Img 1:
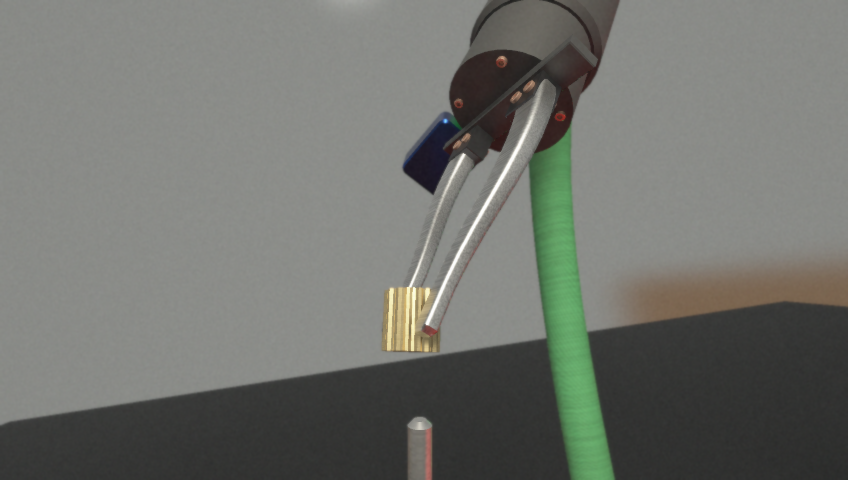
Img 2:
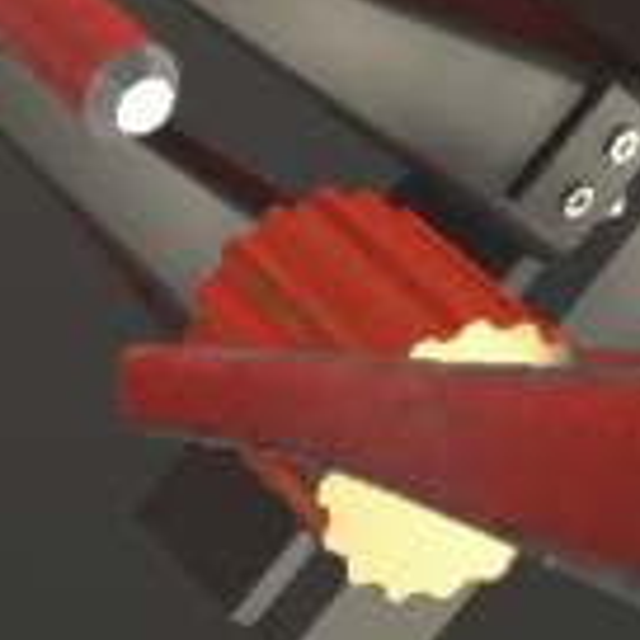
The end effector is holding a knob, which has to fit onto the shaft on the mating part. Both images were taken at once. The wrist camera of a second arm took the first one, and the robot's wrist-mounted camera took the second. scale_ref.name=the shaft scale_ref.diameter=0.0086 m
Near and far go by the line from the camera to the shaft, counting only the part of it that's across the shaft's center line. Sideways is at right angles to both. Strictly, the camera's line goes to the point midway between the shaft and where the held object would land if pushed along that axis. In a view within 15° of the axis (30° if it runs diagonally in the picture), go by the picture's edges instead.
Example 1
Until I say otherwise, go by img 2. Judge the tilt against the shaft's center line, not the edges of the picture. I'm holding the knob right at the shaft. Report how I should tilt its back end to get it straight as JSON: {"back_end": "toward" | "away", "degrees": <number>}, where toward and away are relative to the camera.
{"back_end": "away", "degrees": 13}

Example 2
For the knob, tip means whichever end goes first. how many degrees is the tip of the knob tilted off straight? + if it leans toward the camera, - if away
-13°

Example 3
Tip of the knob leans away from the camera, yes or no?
Yes

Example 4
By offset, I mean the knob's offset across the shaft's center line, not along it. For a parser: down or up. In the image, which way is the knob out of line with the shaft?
down

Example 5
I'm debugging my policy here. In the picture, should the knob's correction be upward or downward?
Upward

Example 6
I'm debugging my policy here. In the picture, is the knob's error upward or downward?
Downward

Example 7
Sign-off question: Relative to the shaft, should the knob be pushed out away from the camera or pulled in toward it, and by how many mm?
In toward the camera, 2.7 mm
